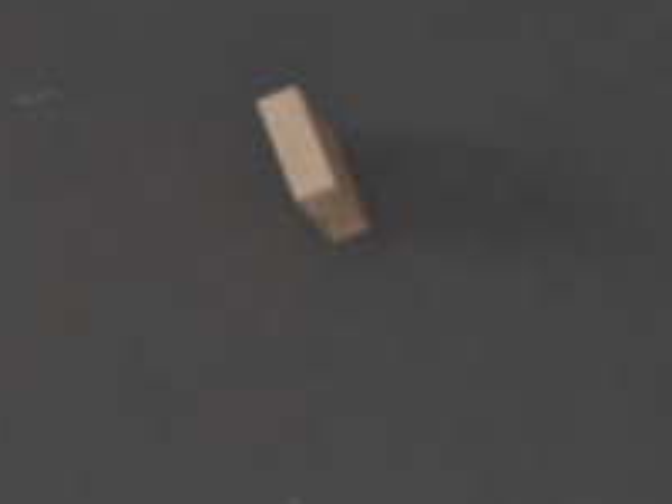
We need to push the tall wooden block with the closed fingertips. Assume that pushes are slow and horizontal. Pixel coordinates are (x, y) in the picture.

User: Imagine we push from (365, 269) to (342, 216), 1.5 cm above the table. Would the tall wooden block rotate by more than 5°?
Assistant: No.
